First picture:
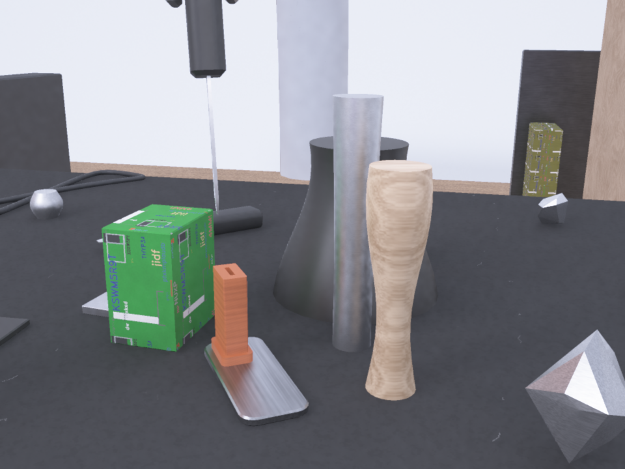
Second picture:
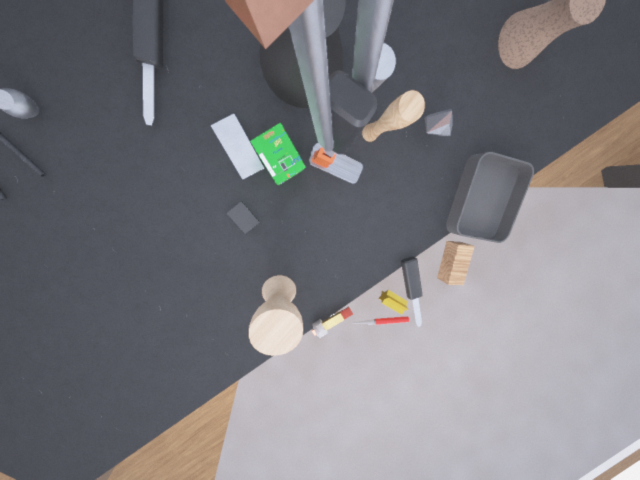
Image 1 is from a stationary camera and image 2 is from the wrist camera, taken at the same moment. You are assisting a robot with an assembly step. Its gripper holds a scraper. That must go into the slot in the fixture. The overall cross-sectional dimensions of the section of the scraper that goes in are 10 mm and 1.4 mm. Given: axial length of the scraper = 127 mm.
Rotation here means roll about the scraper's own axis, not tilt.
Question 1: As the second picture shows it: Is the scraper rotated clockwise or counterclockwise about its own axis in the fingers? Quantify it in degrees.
counterclockwise, 17 degrees
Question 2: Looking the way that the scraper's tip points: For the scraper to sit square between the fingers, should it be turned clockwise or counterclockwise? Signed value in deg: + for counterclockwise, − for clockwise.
-17
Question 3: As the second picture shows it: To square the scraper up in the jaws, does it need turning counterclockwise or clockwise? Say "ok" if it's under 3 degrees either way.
clockwise
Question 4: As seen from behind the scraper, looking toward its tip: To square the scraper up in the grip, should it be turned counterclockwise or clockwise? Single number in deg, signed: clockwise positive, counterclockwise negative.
17
